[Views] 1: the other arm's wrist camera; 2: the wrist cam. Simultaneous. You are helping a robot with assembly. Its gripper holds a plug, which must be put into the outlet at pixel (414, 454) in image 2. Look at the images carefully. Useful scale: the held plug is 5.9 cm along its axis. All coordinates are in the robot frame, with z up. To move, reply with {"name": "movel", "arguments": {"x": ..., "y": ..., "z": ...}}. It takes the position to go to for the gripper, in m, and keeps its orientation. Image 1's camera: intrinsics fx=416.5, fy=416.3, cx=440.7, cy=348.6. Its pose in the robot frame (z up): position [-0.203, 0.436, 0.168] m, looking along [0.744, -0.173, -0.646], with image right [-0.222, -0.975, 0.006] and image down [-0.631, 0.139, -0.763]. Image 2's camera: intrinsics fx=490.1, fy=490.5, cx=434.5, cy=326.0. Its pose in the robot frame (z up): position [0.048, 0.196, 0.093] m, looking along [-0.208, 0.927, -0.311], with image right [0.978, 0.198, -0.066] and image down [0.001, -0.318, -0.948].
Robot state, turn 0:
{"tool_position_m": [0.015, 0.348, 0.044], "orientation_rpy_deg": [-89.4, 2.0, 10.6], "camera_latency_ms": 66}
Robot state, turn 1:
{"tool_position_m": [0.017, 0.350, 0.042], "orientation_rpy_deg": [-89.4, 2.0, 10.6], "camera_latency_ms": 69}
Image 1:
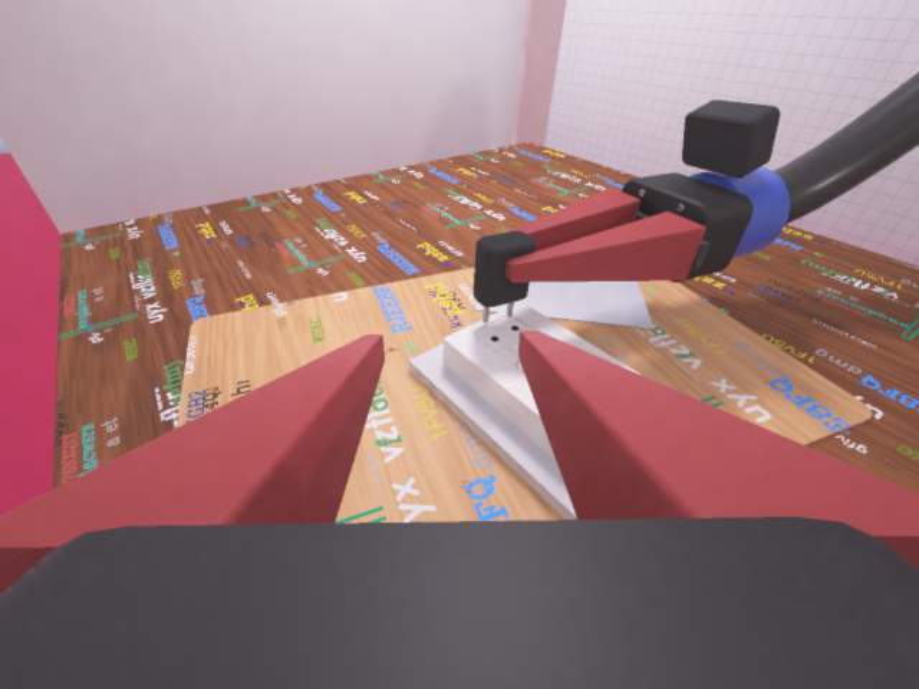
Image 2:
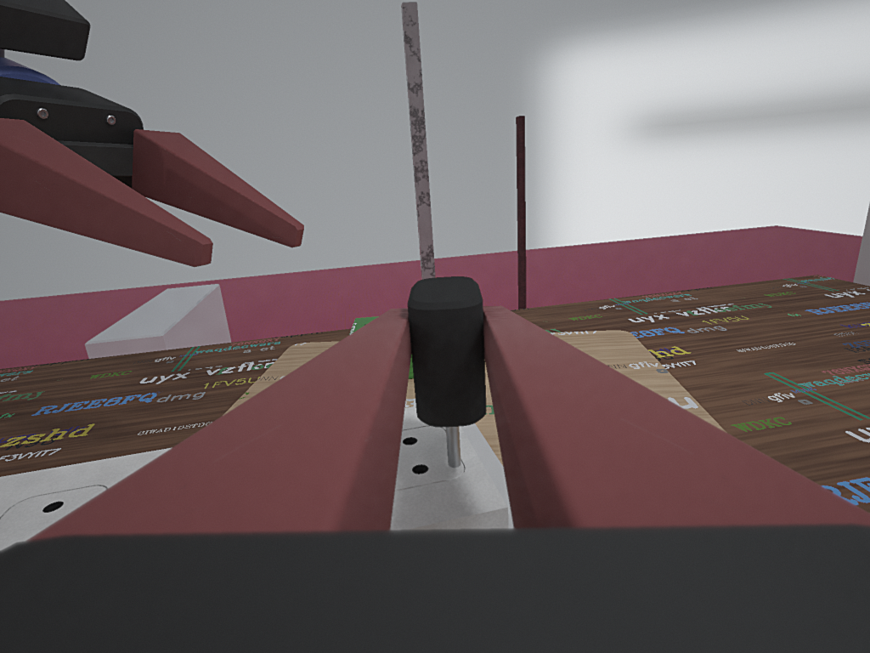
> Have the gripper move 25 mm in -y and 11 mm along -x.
{"name": "movel", "arguments": {"x": 0.006, "y": 0.325, "z": 0.042}}
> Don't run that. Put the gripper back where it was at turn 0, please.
{"name": "movel", "arguments": {"x": 0.015, "y": 0.348, "z": 0.044}}
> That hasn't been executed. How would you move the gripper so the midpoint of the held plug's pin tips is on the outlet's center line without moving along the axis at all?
{"name": "movel", "arguments": {"x": 0.003, "y": 0.349, "z": 0.042}}
